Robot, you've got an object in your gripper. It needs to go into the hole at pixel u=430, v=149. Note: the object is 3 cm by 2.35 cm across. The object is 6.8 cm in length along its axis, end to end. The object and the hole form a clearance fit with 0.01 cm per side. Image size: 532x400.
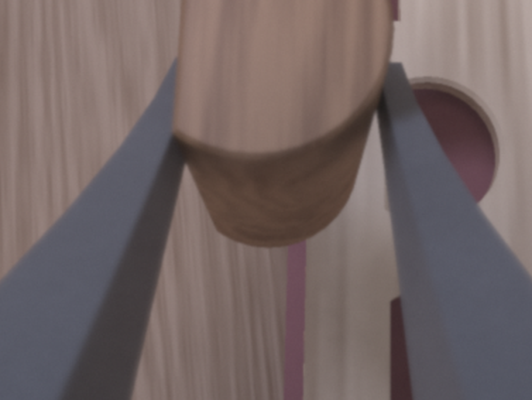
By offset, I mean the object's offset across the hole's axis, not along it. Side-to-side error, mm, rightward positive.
-32.4 mm
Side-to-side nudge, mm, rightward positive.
32.4 mm
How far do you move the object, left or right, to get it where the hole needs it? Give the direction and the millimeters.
32.4 mm right
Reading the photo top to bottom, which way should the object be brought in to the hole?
Toward the top
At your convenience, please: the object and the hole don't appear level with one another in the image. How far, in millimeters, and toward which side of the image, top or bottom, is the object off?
Toward the bottom, 11.3 mm
